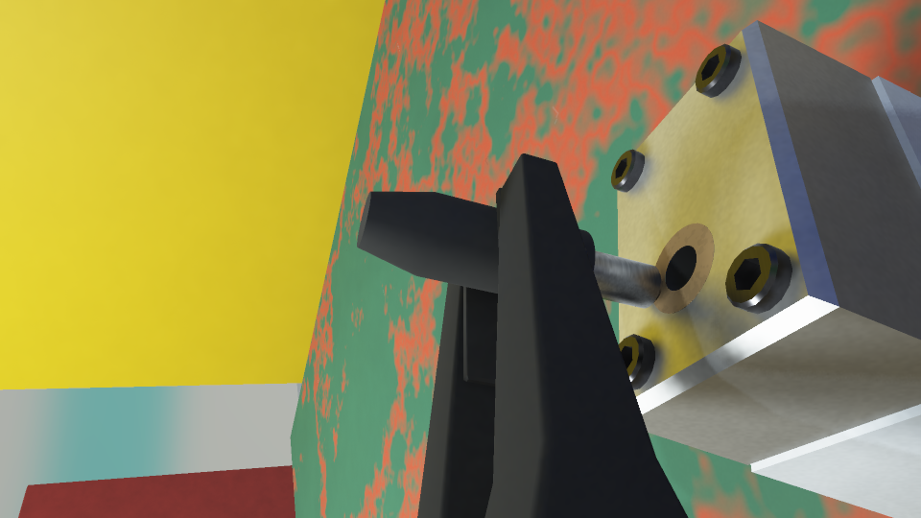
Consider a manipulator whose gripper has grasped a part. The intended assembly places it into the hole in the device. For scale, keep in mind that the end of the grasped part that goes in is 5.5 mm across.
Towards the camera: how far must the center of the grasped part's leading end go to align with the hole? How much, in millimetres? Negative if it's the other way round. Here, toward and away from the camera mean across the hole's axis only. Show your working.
Tip at (652, 287), hole at (680, 268)
Gap along the axis ≈ 0.4 mm
Pushed straight in, it lands at (655, 289)
Its miss has a component of 14.9 px away from the camera
Scale that way ≈ 4.38 px/mm
Offset = 14.9 / 4.38 = 3.4 mm
Answer: 3.4
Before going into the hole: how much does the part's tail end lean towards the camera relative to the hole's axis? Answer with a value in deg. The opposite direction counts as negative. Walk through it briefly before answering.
If it were straight, the part would be seen about 61° from end-on
It's seen about 57° from end-on
Its tail end leans 61 - 57 = 4° towards the camera, so its tip points away from the camera
Answer: 4
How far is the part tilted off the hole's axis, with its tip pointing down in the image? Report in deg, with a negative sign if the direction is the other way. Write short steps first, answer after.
Tip at (652, 287)
30 mm back along its center line: (422, 233)
If it were straight, that would be at (428, 202)
The difference has a component of 30.4 px down in the image
At about 8.85 px/mm, that's 30.4 / 8.85 = 3.4 mm
Its tail end leans asin(3.4 / 30) = 7° that way, so its tip points up in the image
Answer: -7
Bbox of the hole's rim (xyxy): [665, 245, 697, 290]
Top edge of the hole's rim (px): (690, 245)
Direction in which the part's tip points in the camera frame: [0.94, 0.22, 0.26]
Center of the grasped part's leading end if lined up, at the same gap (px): (677, 267)
